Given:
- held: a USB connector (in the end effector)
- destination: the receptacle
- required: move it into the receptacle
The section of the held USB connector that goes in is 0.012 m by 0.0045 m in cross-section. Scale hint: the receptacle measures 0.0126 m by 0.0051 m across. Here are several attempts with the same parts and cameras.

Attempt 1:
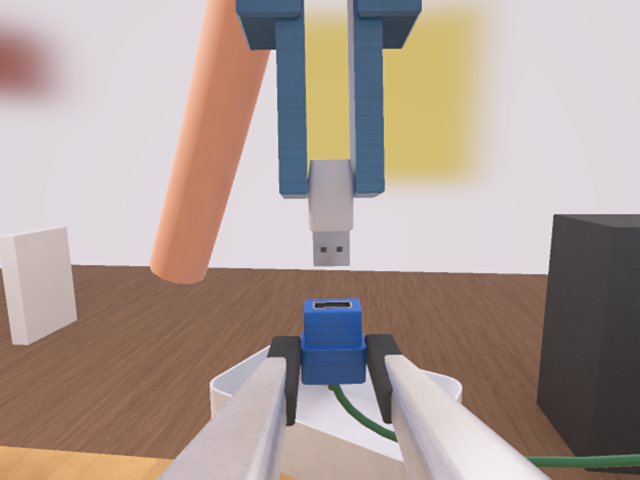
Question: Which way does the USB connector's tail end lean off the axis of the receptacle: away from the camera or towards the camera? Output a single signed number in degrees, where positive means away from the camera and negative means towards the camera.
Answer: 0
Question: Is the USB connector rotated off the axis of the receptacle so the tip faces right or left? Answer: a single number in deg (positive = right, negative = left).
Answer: 0
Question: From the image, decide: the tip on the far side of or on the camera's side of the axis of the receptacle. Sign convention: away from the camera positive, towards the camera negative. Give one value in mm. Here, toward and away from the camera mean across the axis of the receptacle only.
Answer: -4
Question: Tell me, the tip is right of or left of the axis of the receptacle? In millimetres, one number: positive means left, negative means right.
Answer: 0
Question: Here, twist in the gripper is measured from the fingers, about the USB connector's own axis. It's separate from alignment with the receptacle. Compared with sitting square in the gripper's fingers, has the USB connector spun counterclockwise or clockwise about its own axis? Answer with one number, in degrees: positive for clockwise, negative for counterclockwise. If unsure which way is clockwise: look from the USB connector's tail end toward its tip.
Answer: 0

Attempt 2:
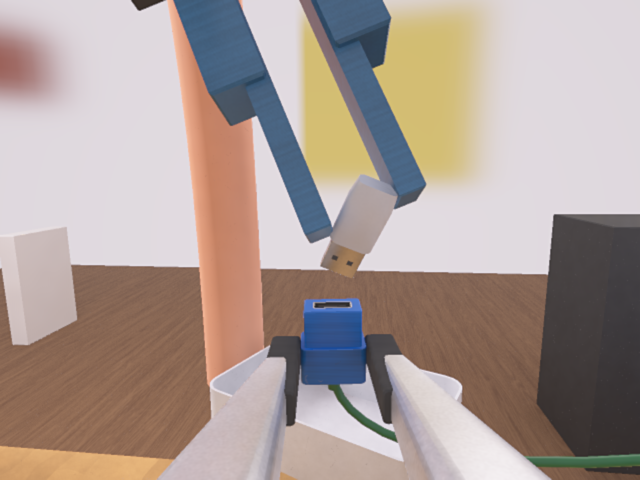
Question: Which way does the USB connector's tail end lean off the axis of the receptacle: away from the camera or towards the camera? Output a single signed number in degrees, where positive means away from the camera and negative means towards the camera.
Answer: -22
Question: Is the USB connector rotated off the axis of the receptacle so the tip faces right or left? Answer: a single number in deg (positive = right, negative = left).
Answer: -22
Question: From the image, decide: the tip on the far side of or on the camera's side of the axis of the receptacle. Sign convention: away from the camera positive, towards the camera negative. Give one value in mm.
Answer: 0
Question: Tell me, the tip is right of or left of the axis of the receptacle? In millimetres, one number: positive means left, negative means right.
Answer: -2
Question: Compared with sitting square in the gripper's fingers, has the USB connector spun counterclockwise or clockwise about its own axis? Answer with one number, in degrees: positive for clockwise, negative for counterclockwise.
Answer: 24
